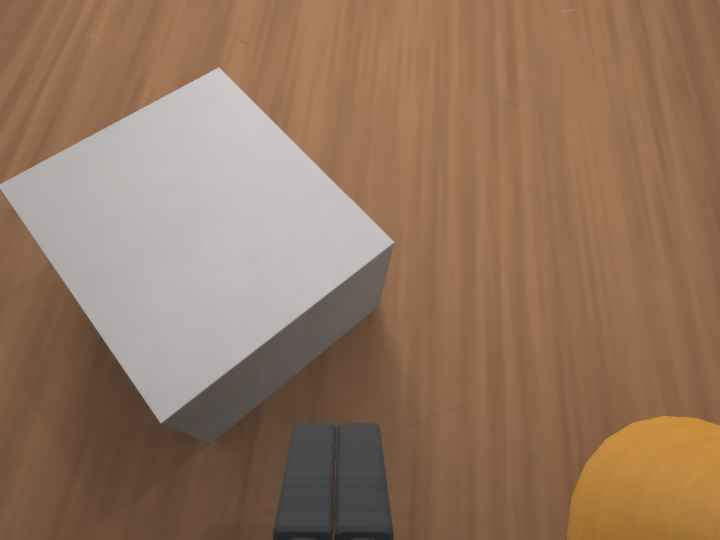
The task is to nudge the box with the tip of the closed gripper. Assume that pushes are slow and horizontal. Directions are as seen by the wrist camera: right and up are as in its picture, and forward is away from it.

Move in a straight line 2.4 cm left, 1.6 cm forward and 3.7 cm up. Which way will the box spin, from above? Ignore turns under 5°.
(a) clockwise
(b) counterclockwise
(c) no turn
c
